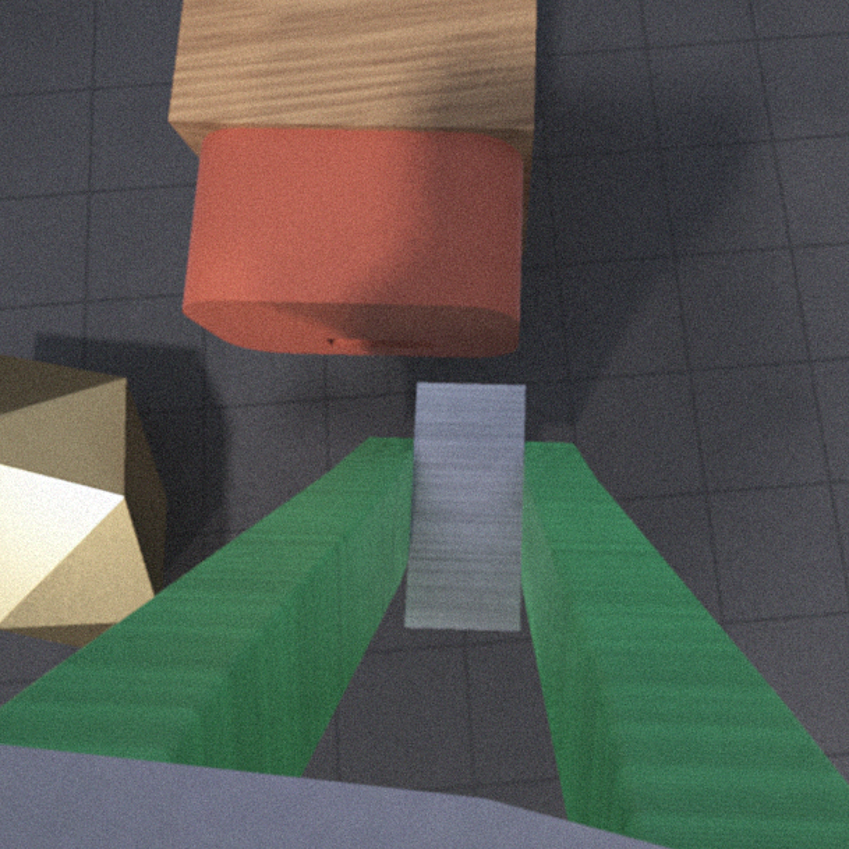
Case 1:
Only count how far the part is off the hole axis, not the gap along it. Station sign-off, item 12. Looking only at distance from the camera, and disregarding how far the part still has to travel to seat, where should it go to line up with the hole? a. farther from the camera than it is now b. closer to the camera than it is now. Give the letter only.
a
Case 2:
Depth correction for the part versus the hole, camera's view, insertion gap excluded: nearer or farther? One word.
farther
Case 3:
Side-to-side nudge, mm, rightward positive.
-17.5 mm
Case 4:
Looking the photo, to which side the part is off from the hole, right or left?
Right
